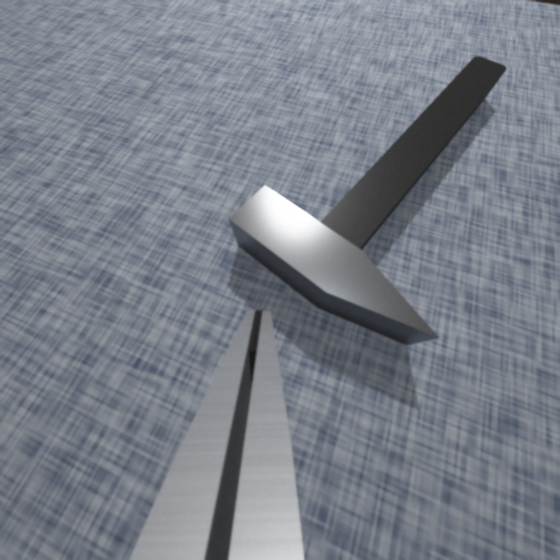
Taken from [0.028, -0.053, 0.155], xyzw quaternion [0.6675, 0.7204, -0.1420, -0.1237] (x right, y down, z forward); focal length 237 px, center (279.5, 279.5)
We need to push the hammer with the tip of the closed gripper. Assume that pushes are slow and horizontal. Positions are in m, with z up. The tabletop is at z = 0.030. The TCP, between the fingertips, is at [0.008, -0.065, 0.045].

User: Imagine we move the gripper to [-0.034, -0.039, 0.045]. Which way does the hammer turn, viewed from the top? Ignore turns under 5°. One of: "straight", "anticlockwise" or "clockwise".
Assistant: straight

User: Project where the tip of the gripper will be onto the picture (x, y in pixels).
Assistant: [317, 251]

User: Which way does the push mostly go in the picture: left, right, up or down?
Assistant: up

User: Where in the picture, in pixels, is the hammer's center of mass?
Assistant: [325, 245]

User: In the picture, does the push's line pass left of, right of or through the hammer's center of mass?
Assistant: Through it
